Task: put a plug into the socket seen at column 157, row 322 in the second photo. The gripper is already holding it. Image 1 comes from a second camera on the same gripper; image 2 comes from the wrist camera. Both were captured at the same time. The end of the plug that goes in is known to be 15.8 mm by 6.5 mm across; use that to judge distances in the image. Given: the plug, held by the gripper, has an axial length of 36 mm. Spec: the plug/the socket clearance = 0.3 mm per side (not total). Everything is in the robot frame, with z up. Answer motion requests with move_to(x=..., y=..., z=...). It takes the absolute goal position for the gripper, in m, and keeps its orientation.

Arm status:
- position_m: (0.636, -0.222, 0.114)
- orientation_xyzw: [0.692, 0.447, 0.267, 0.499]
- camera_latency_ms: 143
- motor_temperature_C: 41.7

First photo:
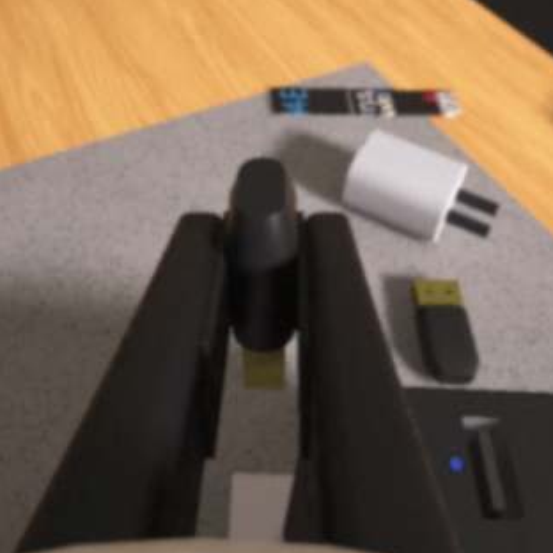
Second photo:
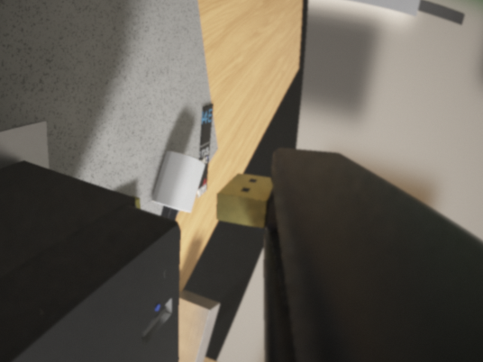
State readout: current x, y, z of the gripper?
(0.636, -0.222, 0.114)
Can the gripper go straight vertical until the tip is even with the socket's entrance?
move_to(x=0.636, y=-0.222, z=0.102)
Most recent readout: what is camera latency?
143 ms
